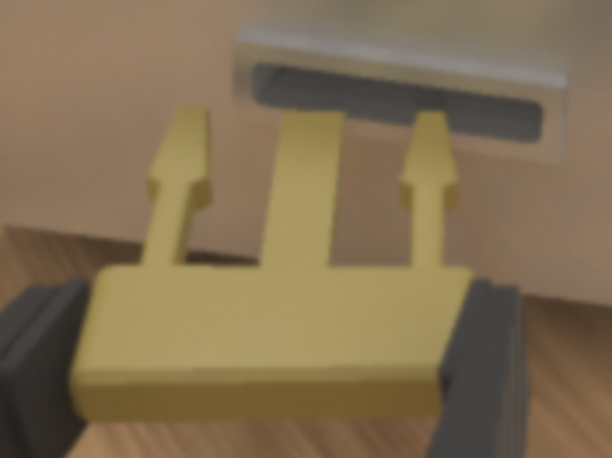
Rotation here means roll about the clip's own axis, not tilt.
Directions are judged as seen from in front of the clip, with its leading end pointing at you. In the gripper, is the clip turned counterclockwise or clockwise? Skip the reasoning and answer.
counterclockwise

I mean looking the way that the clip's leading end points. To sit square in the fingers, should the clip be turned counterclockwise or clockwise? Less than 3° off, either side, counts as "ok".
counterclockwise
